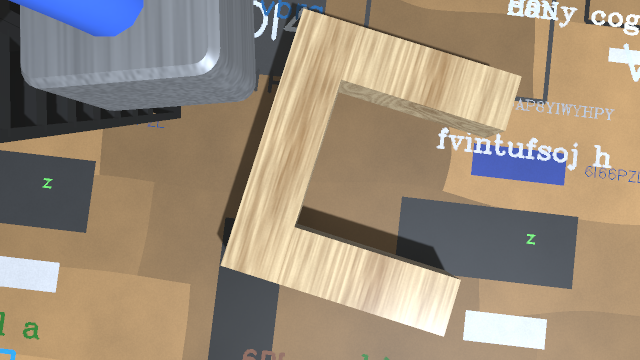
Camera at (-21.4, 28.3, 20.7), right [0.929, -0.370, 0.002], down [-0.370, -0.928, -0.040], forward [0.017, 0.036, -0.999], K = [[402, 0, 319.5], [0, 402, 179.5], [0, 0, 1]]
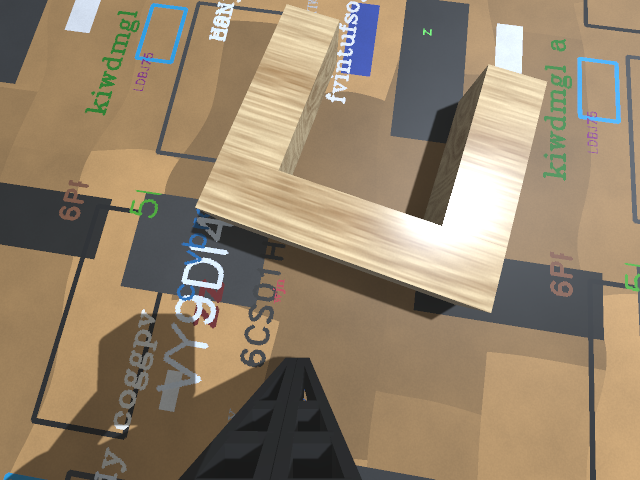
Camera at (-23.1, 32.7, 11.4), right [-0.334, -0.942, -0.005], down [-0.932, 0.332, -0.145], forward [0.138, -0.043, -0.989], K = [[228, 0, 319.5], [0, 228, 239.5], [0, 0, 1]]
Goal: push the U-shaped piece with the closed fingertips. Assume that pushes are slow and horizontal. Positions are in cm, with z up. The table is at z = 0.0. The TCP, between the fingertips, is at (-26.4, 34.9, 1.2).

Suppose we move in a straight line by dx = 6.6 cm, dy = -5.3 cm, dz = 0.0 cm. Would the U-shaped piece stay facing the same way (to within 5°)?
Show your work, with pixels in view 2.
The push goes from (297, 367) to (359, 185).
In view 2, it goes mostly up.
The center of mass is at (365, 174).
The push's line passes through the center of mass.
Pushing up, through the center of mass, slides it with almost no turn.
Answer: Yes.

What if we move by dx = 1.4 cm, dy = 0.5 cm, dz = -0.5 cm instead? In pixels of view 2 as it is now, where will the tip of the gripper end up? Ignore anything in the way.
(278, 335)

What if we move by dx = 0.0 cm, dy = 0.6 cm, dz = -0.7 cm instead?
(286, 365)
